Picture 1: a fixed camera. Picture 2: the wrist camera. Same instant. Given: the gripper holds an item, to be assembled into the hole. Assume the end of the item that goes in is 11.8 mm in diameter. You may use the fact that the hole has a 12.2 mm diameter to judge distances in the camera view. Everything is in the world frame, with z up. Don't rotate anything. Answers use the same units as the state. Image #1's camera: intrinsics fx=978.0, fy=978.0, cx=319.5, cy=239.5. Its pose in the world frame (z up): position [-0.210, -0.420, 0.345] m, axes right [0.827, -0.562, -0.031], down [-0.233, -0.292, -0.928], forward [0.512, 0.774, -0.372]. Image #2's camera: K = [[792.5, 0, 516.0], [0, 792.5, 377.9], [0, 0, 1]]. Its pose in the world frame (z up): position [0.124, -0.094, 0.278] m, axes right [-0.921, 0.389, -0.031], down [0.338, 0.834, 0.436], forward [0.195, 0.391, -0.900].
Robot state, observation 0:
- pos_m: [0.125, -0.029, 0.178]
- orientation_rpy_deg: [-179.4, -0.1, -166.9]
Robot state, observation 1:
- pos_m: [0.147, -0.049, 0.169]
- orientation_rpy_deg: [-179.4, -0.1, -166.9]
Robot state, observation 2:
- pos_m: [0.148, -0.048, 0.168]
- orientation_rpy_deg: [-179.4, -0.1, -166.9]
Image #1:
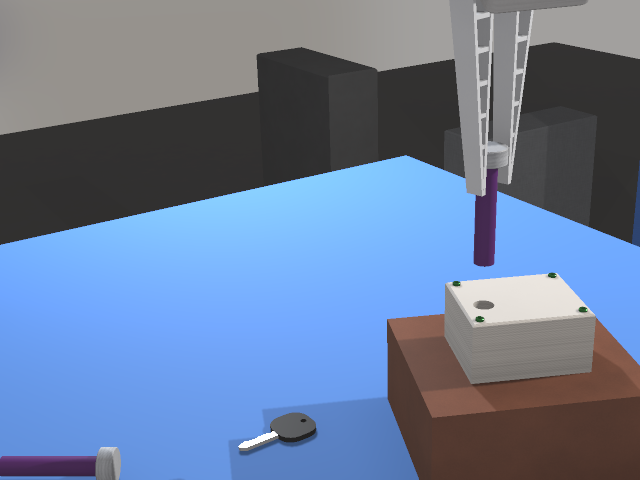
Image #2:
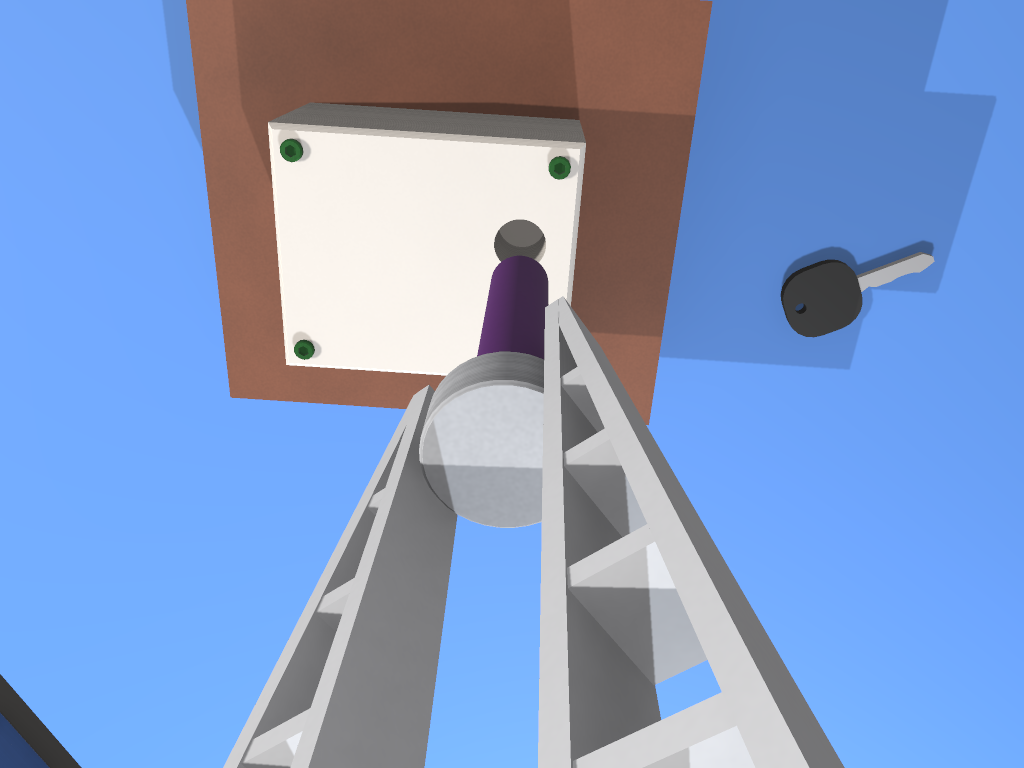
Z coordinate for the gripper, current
0.168 m
